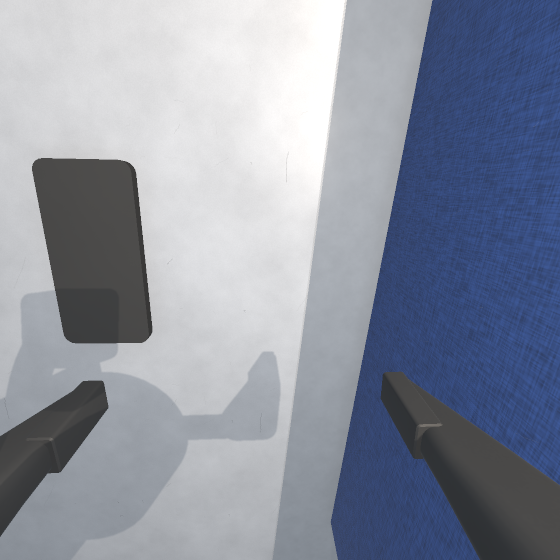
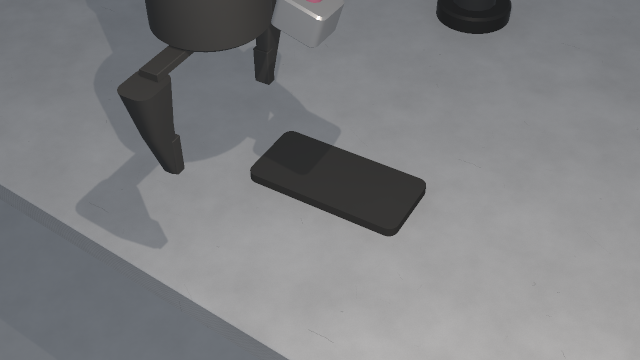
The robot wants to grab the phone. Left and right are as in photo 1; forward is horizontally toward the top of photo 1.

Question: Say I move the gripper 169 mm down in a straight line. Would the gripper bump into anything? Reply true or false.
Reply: true
